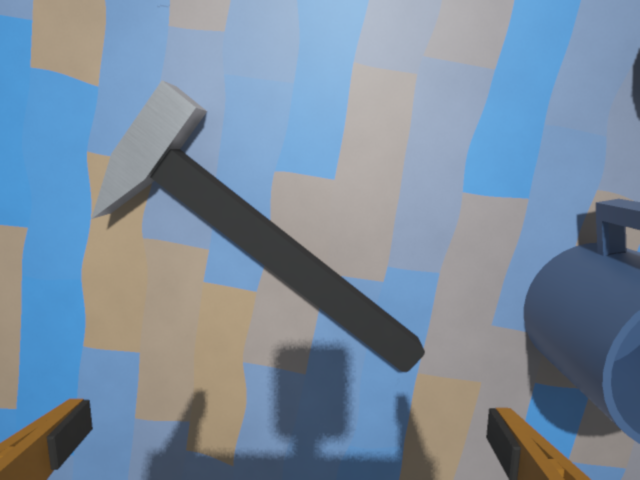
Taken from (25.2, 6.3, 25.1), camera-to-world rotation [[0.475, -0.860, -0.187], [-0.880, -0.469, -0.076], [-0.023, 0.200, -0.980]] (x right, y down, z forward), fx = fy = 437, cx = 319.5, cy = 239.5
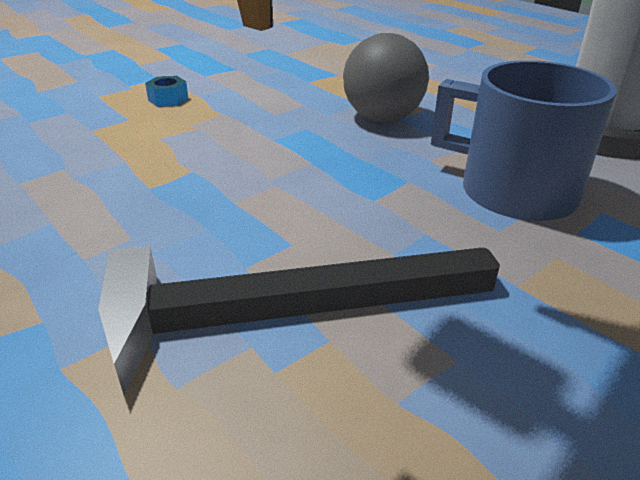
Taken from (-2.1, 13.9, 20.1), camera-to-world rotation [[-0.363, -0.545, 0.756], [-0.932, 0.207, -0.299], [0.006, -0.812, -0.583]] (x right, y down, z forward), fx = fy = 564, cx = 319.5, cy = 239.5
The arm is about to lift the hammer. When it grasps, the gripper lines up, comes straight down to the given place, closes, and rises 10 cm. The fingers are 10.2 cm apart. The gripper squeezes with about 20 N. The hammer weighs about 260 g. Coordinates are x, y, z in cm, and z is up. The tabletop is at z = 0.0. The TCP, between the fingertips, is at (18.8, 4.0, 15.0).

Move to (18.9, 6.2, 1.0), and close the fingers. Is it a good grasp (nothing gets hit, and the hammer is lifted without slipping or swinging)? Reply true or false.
false
